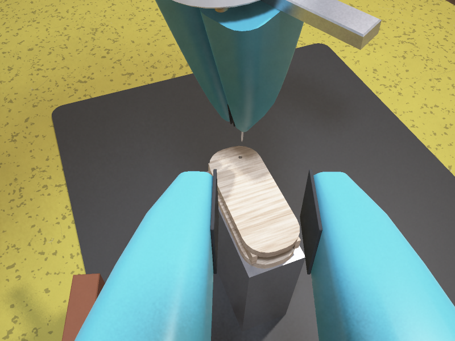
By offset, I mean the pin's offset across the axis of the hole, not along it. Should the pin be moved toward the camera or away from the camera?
away from the camera
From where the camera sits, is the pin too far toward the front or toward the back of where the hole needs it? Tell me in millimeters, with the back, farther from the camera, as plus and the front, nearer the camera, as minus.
-2 mm
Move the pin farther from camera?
Yes
